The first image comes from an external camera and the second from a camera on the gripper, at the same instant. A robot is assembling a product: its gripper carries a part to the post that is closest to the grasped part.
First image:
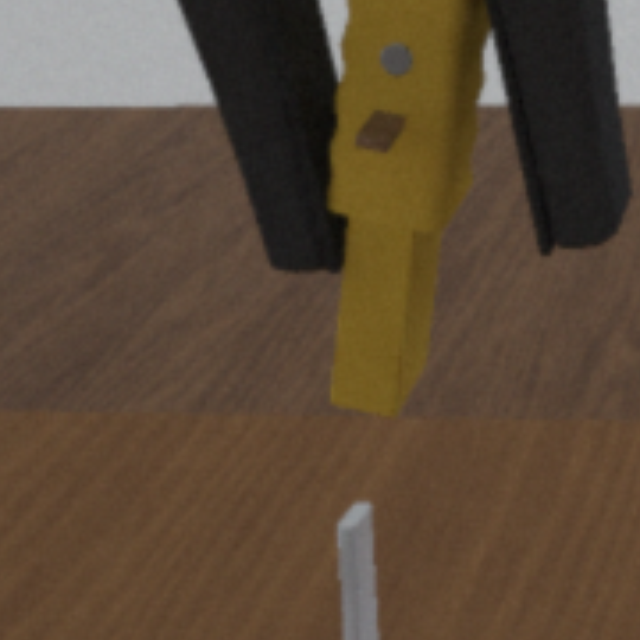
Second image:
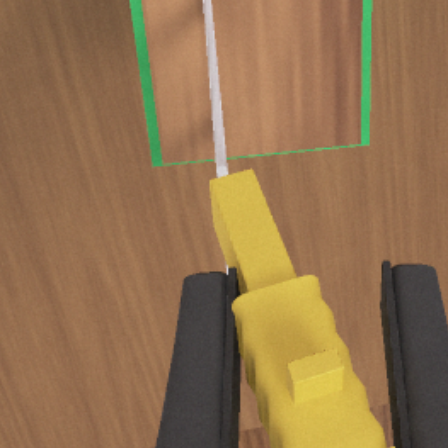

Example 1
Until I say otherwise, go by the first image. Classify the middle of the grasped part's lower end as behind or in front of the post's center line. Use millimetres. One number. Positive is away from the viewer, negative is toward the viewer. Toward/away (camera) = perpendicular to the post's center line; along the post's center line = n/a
4.1

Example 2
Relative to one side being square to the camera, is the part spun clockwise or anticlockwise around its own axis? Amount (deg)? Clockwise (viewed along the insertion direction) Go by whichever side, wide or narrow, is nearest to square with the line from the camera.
13.9° clockwise

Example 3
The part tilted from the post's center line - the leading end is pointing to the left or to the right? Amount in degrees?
7.9° left

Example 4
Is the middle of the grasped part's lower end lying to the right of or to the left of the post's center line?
right

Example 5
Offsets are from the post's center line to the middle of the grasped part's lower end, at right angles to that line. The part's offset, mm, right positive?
2.5 mm

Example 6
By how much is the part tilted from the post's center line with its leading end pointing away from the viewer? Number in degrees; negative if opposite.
12.6

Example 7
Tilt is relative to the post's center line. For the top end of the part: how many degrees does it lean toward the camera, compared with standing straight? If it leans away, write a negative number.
+12.6°
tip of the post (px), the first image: (354, 515)
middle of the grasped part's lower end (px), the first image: (378, 384)
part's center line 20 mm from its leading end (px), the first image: (402, 167)
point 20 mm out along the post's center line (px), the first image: (341, 276)
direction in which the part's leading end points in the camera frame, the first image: [-0.13, 0.93, 0.33]
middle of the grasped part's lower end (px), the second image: (232, 197)
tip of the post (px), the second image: (222, 180)
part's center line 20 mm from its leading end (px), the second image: (282, 329)
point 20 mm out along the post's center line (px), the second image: (232, 287)
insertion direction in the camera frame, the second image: [-0.14, -0.51, 0.85]
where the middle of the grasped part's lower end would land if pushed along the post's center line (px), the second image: (228, 152)
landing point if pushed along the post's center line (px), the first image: (384, 492)

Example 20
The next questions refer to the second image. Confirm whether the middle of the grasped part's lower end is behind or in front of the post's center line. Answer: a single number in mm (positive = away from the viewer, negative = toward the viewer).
-4.7
